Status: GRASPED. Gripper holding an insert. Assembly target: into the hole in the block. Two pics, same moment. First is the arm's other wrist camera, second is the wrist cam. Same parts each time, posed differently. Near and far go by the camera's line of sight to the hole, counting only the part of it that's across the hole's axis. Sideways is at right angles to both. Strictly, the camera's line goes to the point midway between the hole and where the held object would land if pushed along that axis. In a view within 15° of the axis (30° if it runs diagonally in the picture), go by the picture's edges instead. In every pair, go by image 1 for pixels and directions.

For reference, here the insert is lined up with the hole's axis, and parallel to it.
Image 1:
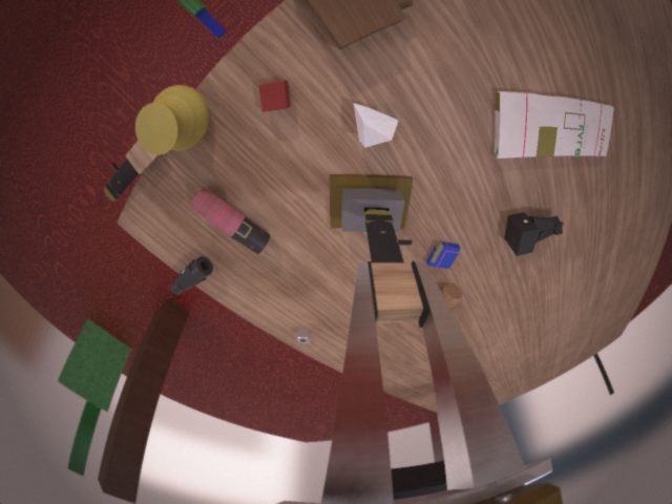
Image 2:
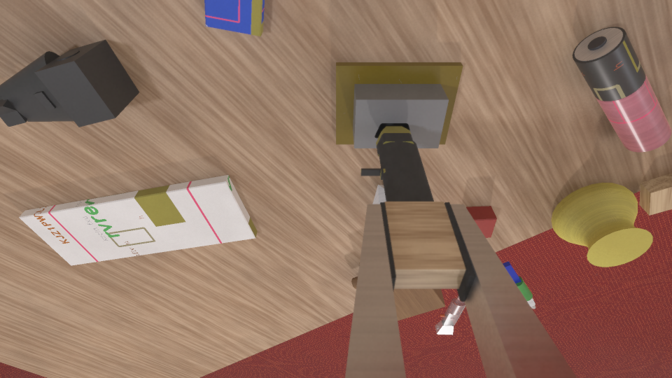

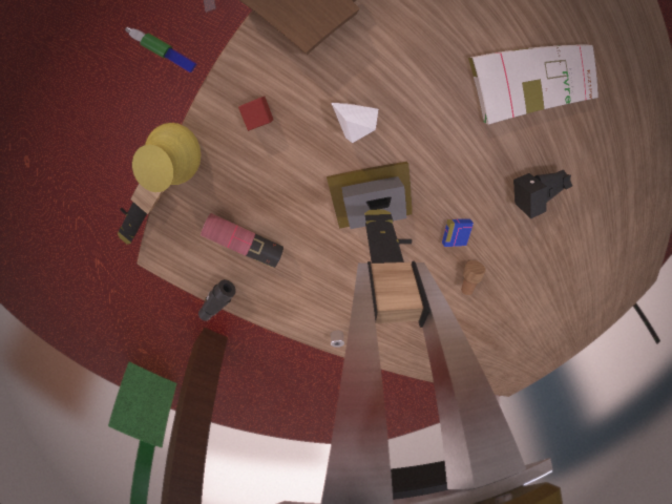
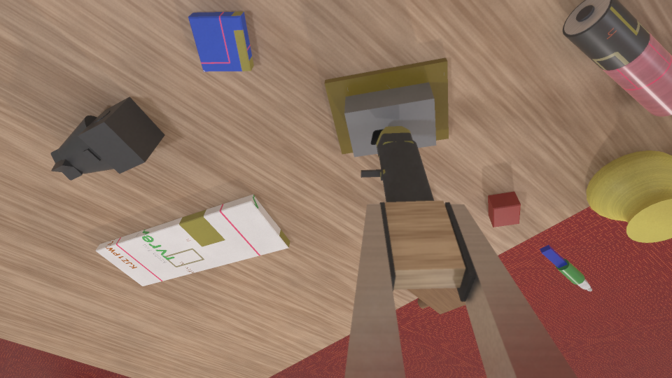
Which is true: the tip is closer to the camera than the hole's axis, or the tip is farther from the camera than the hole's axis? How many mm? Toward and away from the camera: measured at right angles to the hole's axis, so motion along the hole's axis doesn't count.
Farther, 4.0 mm
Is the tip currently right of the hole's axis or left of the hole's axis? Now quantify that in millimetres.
Left, 4.2 mm
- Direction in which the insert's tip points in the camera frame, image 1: [0.00, -0.65, 0.76]

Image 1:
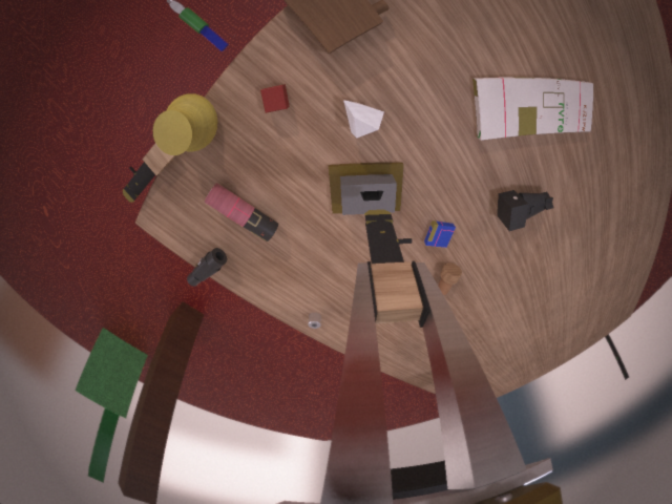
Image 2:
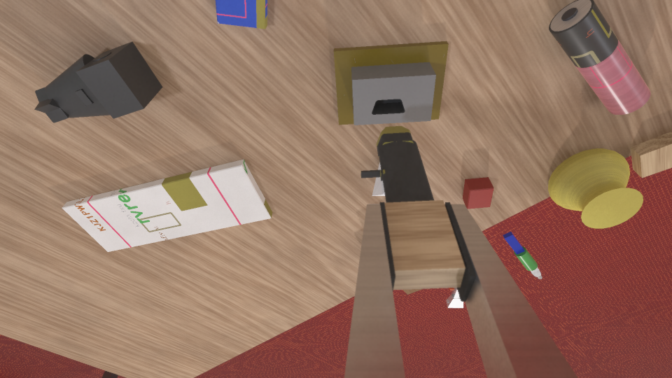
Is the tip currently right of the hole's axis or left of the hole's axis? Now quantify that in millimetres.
Right, 0.1 mm
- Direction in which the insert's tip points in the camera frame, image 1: [0.00, -0.65, 0.76]

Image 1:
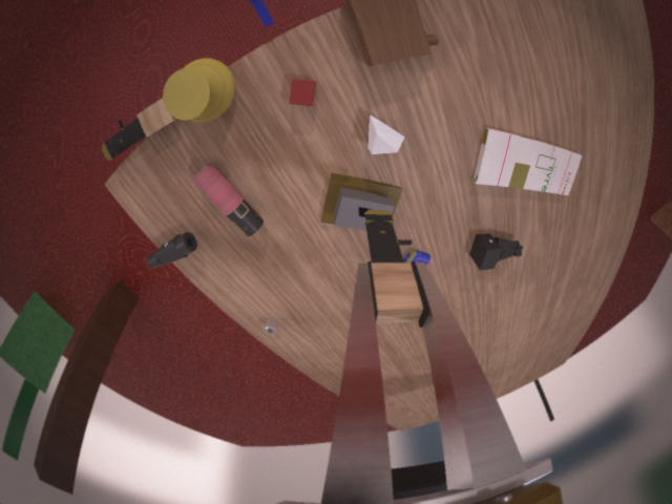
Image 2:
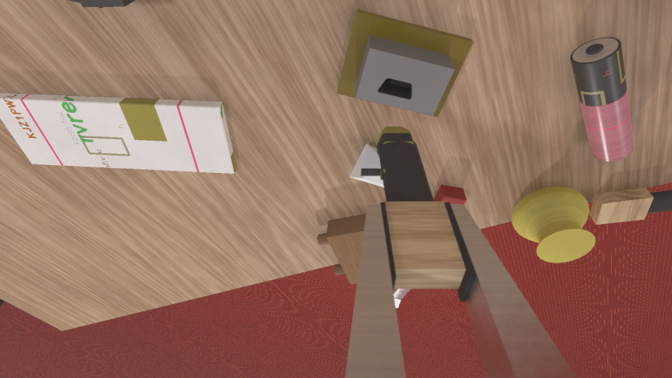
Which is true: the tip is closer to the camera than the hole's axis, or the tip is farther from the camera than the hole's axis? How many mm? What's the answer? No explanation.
Closer, 11.1 mm
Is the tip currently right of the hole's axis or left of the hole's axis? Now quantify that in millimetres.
Right, 5.9 mm
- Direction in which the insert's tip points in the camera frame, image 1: [0.00, -0.65, 0.76]

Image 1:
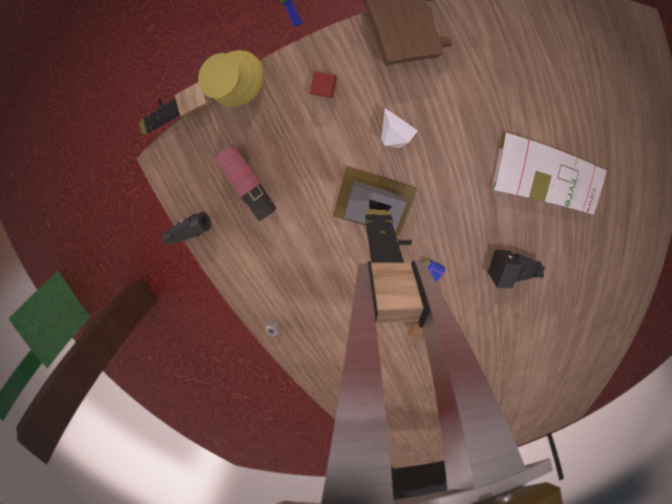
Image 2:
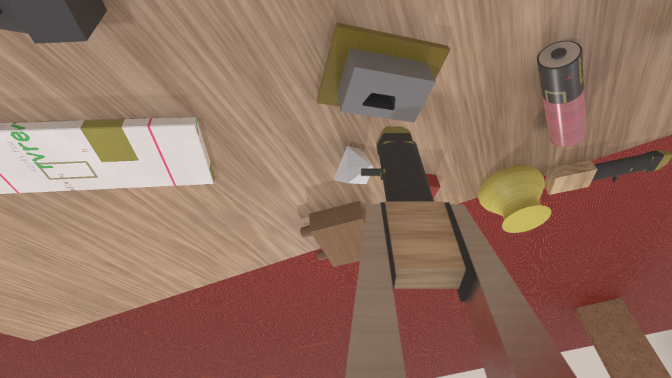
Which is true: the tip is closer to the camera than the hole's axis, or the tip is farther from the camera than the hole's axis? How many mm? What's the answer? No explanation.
Closer, 3.7 mm
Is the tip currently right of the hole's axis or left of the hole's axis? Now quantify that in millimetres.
Left, 2.6 mm
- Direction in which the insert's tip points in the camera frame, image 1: [0.00, -0.65, 0.76]

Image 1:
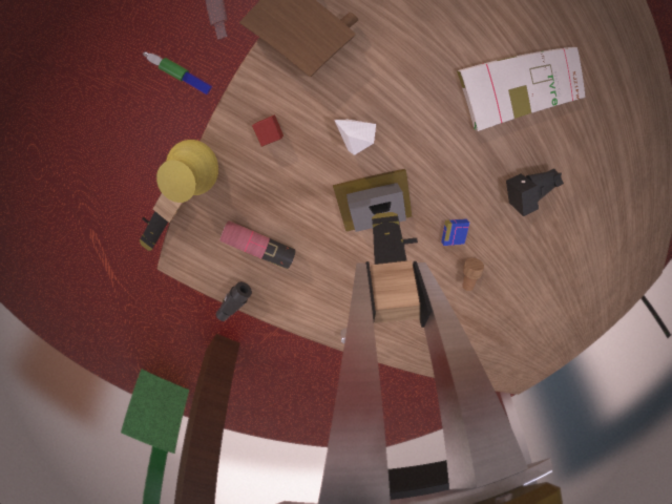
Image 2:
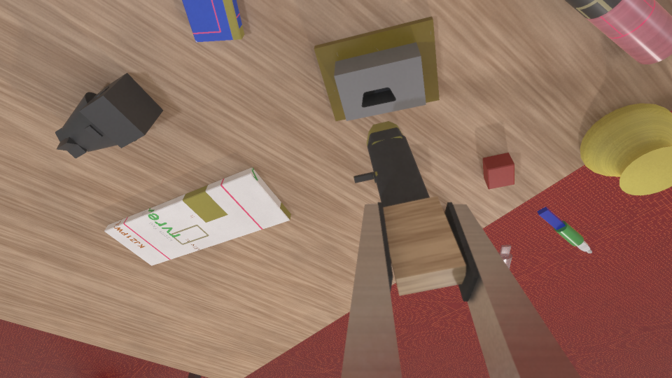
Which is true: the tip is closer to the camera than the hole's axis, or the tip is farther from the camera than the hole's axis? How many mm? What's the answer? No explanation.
Closer, 5.3 mm
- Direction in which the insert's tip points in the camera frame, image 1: [0.08, -0.61, 0.79]
